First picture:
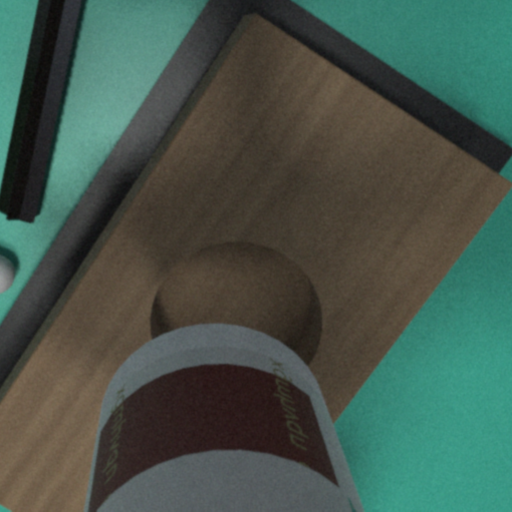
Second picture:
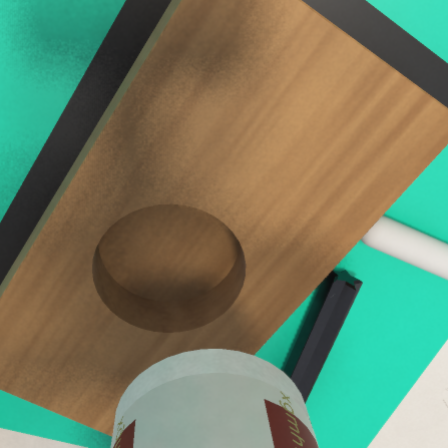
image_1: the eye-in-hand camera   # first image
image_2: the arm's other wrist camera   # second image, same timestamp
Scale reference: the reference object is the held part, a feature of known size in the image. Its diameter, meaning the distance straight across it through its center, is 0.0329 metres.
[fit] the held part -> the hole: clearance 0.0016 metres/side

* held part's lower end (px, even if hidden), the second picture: (210, 419)

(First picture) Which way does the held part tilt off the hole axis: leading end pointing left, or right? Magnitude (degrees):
0°
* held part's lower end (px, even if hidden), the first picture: (212, 416)
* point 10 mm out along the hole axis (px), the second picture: (169, 298)

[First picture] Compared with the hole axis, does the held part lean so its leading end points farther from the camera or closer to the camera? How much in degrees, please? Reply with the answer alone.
4° closer

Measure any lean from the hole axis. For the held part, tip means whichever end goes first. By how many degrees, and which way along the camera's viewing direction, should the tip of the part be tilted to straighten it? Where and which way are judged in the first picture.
4° away from the camera
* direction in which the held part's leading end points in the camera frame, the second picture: [-0.01, -0.39, 0.92]
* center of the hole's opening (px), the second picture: (169, 272)
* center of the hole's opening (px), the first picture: (236, 324)
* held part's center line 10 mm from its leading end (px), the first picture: (216, 466)
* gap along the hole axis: 39.0 mm
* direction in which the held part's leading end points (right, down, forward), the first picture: [0.00, -0.23, 0.97]
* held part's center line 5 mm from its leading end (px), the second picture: (212, 441)
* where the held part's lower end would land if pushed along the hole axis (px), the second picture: (198, 287)

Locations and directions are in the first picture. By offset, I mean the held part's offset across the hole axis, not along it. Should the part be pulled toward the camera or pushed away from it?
pushed

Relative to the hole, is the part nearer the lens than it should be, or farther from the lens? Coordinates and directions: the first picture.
Nearer
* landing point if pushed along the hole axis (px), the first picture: (202, 305)
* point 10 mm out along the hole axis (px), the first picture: (240, 347)
